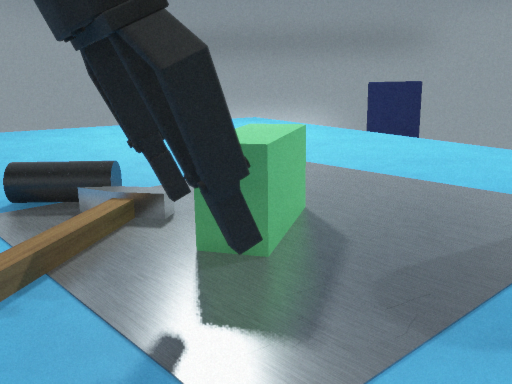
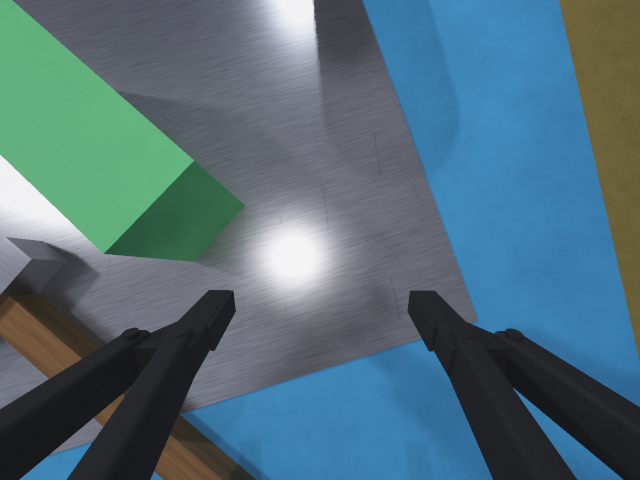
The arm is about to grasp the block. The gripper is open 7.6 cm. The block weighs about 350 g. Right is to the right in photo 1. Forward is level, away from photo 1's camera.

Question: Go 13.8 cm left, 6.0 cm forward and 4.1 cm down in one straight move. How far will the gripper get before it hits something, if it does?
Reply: About 12.9 cm
